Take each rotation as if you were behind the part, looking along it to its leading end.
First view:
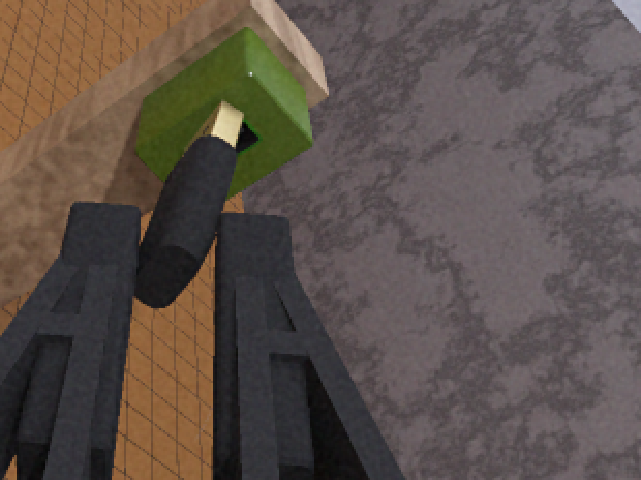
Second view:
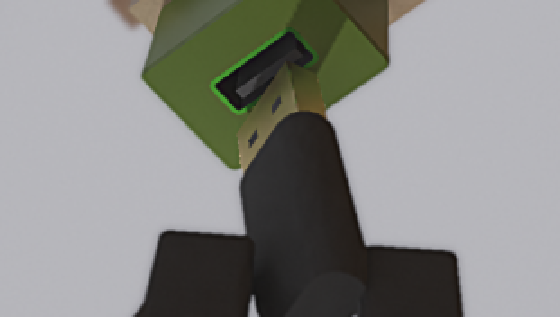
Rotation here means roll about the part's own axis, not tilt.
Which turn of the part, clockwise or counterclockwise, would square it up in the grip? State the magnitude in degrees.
29 deg counterclockwise
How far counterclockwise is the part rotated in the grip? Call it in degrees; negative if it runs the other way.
-29
